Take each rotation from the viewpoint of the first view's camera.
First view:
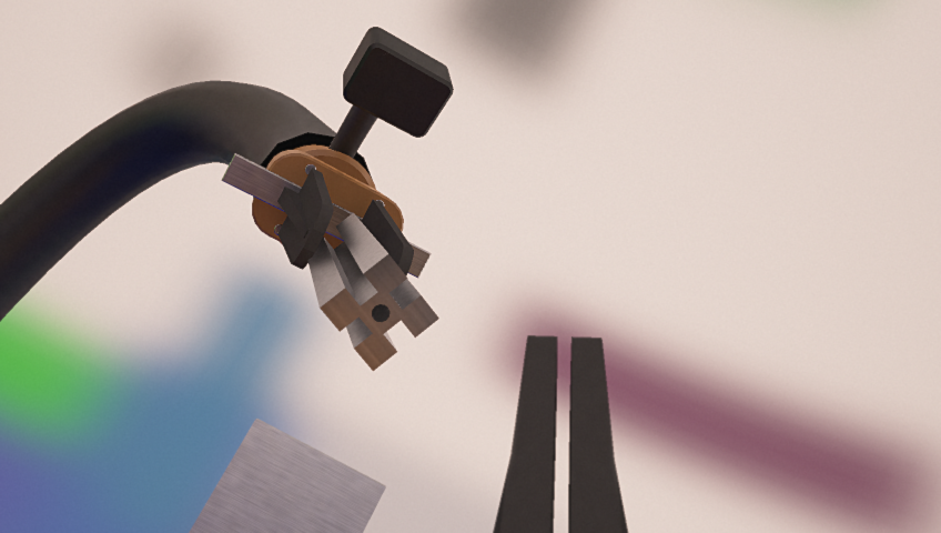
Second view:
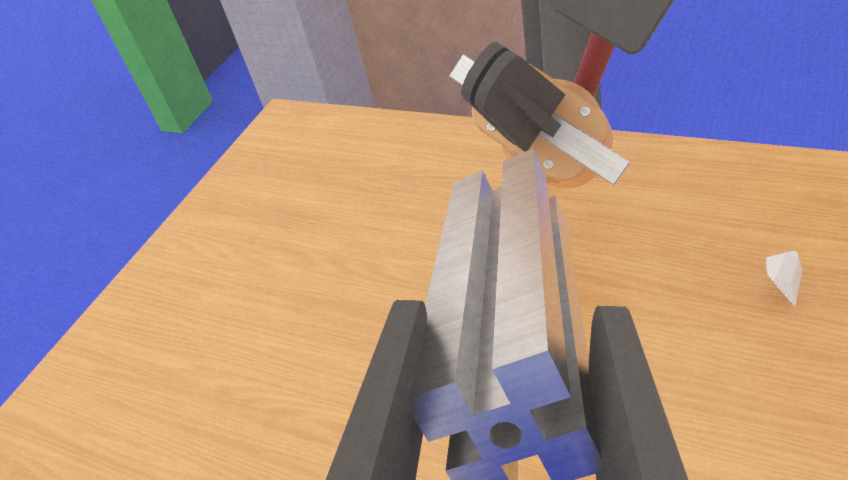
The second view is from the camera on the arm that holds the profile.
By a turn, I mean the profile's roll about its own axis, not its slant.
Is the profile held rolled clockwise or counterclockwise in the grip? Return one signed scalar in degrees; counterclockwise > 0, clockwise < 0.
-25
